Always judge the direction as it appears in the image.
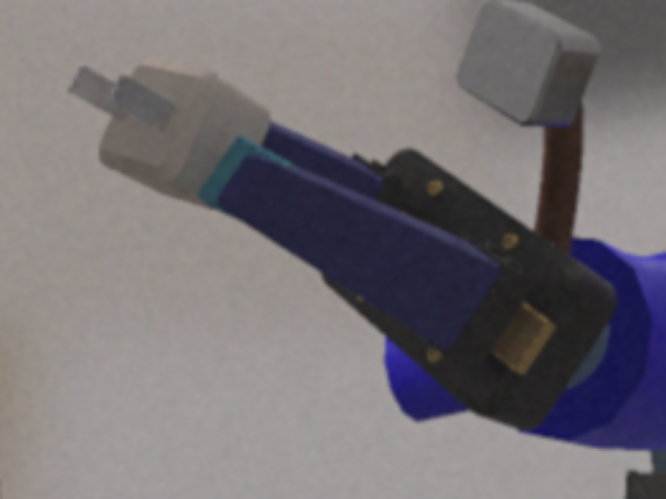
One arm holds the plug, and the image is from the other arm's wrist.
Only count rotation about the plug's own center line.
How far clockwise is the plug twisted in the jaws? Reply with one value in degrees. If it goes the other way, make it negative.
-18

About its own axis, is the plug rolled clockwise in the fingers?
no
